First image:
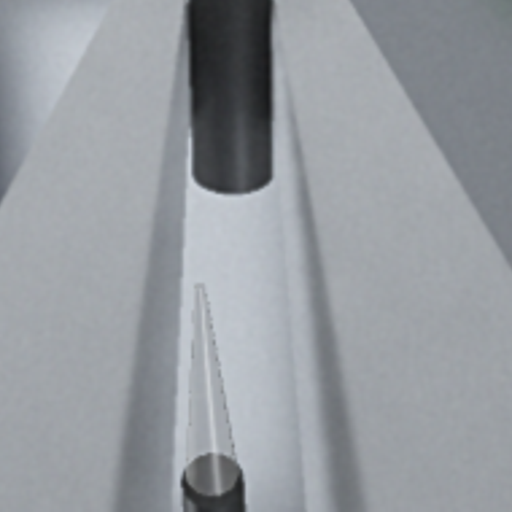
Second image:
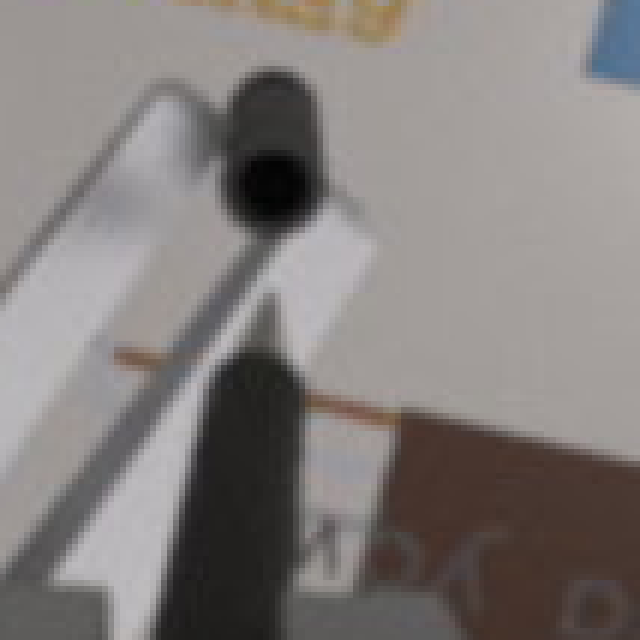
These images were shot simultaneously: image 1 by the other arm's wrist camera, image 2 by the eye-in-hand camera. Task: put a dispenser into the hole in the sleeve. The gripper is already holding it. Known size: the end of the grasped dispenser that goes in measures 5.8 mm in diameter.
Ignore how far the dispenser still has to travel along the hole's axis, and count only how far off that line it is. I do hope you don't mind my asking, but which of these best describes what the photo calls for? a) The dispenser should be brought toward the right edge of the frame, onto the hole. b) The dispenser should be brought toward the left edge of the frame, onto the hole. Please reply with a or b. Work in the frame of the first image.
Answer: a
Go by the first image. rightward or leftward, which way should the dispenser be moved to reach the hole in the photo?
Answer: rightward
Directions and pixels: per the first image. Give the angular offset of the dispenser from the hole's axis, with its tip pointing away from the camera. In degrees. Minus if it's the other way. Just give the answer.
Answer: 1.4
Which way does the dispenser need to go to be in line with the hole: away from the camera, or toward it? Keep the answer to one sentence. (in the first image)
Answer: It needs to go away from the camera.
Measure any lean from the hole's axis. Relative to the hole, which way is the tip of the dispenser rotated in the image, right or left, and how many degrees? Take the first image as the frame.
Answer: Left, 2.0 degrees
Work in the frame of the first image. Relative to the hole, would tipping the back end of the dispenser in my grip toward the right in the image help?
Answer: No
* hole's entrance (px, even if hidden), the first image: (232, 172)
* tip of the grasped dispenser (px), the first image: (199, 286)
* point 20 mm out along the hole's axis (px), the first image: (235, 333)
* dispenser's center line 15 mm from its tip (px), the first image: (208, 412)
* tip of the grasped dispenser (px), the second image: (271, 296)
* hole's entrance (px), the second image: (273, 186)
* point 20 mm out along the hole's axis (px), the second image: (273, 251)
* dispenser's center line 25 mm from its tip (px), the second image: (254, 406)
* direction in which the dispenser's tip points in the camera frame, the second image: [0.12, -0.31, 0.94]
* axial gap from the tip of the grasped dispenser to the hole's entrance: 9.9 mm
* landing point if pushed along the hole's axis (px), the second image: (271, 262)
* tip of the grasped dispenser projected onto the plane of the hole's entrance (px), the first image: (197, 200)
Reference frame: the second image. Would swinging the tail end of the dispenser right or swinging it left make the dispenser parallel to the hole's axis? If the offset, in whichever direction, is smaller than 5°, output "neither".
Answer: neither
